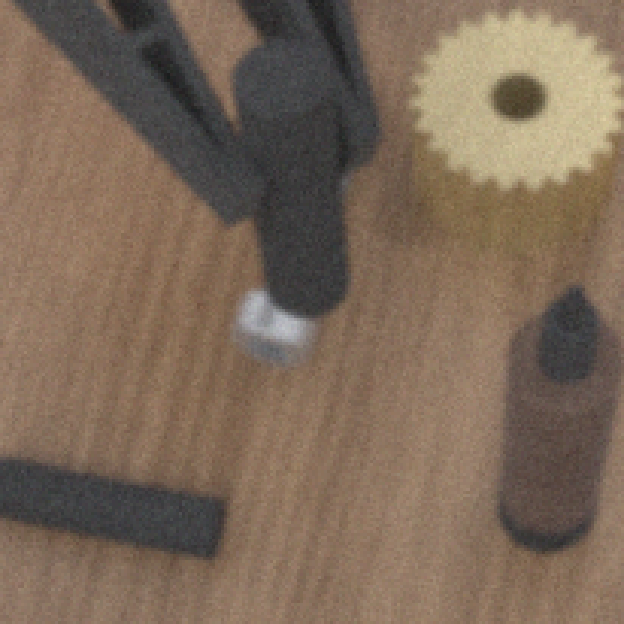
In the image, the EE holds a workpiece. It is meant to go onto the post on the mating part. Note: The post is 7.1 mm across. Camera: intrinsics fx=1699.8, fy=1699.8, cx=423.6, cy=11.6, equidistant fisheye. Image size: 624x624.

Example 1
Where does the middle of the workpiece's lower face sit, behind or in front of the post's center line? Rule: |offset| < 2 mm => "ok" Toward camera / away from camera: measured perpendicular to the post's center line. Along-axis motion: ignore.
ok
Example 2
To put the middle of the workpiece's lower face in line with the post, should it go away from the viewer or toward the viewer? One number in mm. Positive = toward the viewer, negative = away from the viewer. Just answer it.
-0.2
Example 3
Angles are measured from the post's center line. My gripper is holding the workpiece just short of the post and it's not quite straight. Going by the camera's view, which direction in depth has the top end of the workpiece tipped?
Away from the camera
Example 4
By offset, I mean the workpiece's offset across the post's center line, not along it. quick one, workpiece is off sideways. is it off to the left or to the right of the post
to the left
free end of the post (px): x=575, y=291
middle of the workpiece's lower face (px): x=308, y=284
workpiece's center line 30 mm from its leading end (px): x=285, y=109
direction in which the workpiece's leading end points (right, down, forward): [0.02, 0.68, 0.73]
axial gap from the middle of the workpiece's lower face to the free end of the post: 3.0 mm
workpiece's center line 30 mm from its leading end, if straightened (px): x=285, y=136
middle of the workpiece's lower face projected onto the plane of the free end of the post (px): x=310, y=297
